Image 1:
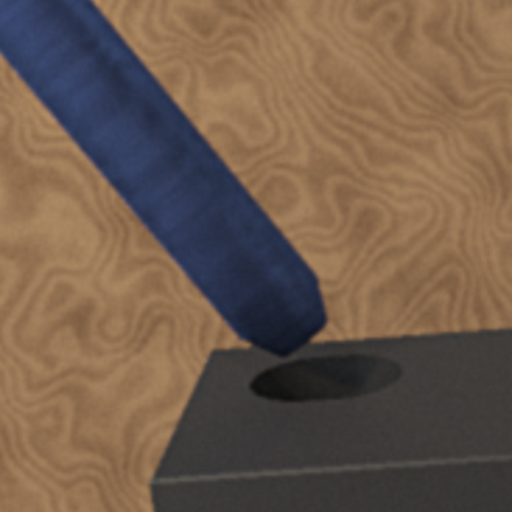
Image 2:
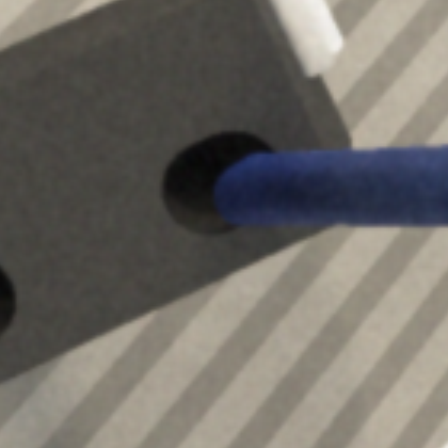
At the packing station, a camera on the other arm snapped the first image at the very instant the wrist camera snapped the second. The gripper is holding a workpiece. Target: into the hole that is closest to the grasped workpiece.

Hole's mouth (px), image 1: [325, 377]
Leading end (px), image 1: [305, 339]
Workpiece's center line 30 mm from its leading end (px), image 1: [99, 91]
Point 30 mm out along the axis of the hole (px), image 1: [291, 65]
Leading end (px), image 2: [234, 189]
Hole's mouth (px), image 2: [222, 183]
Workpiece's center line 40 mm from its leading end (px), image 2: [413, 185]
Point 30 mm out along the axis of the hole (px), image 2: [207, 257]
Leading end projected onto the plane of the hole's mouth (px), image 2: [236, 180]
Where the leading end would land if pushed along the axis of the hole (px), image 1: [309, 377]
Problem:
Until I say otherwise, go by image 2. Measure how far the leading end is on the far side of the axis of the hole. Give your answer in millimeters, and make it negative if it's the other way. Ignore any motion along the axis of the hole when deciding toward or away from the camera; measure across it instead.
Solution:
-1
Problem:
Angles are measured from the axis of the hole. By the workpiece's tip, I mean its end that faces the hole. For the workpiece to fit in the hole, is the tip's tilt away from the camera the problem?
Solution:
Yes
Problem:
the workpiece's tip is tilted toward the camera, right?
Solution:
no
